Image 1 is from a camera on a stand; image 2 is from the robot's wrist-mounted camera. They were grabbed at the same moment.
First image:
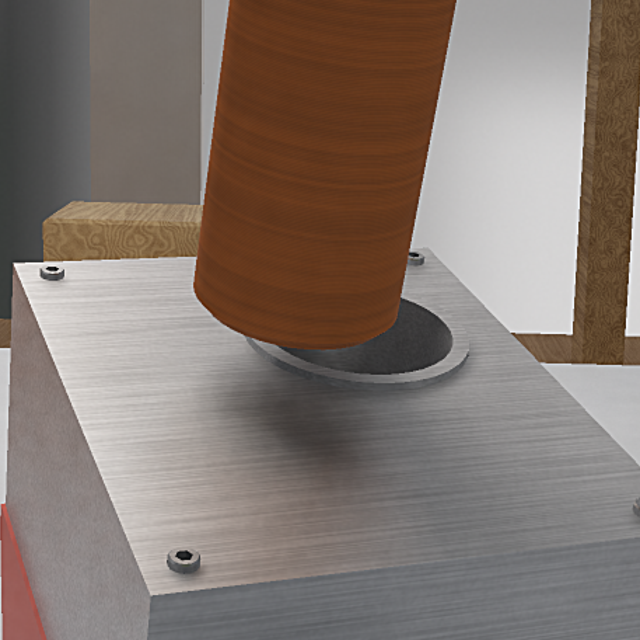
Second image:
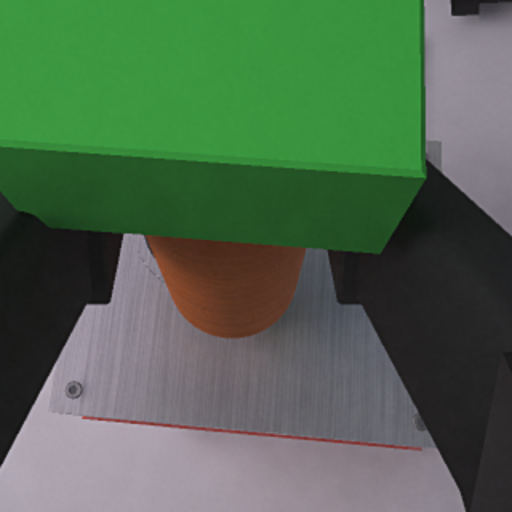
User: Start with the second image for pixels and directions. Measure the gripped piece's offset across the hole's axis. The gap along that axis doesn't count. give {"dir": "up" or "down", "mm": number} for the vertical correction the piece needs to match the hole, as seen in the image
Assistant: {"dir": "up", "mm": 16}
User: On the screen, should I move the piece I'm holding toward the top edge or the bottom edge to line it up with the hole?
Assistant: top
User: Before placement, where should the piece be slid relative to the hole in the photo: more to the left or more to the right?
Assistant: It should be slid more to the left.
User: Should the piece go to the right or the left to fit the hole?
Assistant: It should go to the left.
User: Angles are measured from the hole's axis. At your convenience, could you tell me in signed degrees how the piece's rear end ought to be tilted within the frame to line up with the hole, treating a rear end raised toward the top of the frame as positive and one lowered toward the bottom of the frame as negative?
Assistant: -2°
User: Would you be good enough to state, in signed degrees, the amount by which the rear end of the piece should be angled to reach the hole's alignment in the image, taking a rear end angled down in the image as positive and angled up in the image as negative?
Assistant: +2°
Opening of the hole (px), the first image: (356, 328)
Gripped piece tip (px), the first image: (294, 309)
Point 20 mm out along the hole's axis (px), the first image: (372, 214)
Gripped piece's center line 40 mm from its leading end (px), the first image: (334, 54)
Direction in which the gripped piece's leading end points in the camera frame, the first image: [-0.16, 0.90, 0.41]
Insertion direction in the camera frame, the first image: [-0.12, 0.90, 0.43]
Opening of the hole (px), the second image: (203, 220)
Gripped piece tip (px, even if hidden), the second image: (232, 274)
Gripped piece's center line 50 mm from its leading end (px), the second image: (228, 213)
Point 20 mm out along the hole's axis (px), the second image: (199, 199)
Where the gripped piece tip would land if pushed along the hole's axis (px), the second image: (232, 280)
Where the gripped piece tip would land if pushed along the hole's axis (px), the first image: (288, 359)
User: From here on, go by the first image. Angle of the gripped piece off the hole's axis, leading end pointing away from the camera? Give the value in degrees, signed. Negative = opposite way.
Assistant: -1
